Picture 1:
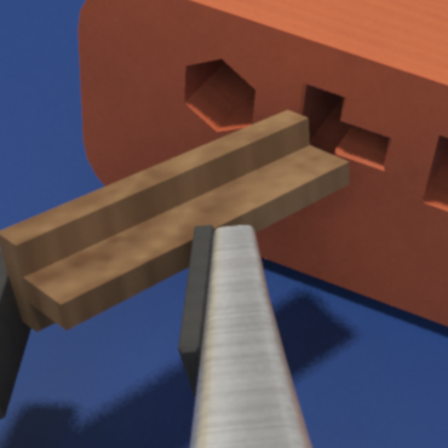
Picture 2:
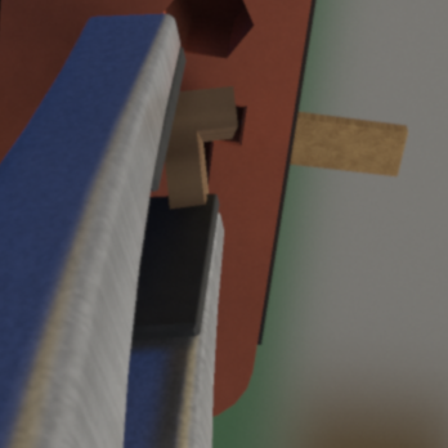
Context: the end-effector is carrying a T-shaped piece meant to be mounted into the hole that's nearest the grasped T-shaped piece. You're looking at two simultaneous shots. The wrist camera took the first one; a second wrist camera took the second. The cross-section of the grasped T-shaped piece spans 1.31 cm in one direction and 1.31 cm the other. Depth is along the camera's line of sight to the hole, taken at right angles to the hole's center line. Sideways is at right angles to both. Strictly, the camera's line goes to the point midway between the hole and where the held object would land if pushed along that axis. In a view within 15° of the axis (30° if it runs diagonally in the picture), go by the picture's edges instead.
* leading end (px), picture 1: [318, 159]
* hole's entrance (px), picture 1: [342, 139]
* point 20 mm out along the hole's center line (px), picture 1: [293, 208]
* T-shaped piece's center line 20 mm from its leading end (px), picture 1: [218, 208]
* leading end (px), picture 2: [192, 155]
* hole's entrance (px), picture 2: [193, 143]
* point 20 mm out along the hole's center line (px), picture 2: [182, 193]
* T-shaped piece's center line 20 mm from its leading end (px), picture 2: [188, 153]
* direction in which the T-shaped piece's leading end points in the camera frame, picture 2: [-0.22, 0.09, 0.97]
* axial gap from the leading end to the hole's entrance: 7.5 mm
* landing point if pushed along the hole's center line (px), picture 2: [196, 137]
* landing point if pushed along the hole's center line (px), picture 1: [336, 135]

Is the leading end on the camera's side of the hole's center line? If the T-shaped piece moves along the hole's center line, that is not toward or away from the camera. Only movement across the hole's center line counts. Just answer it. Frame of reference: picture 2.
yes

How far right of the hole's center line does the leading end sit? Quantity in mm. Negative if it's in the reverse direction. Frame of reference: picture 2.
+0.2

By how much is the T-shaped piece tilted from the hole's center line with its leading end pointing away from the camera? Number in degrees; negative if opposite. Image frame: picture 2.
+23.9

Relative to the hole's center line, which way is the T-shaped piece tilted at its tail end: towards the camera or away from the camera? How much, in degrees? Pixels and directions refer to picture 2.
23.9° towards

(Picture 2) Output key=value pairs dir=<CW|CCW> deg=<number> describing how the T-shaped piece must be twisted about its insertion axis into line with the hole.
dir=CW deg=13.8

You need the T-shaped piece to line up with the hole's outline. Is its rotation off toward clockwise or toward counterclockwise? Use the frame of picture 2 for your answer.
It's off toward counterclockwise.

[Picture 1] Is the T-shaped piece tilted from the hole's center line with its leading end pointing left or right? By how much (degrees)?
22.5° right

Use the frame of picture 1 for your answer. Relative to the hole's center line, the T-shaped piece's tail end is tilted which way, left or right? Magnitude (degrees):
22.5° left
